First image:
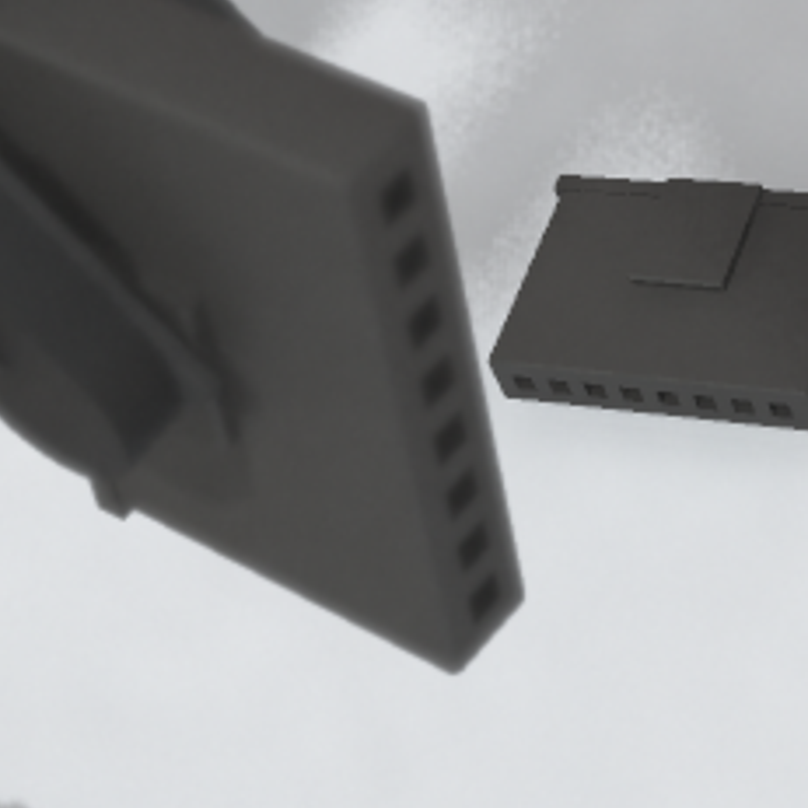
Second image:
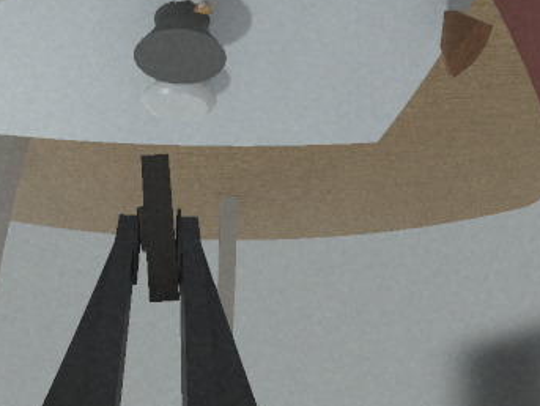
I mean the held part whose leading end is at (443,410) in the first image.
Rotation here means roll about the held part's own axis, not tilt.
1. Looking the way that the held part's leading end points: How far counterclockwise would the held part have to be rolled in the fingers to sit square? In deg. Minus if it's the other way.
-6

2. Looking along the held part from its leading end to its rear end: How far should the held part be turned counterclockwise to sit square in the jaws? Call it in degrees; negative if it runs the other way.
+6

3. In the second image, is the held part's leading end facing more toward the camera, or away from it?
away

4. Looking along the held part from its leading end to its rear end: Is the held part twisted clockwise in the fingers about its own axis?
yes

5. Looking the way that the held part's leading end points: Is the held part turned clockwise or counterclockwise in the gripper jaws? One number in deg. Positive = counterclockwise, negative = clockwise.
+6
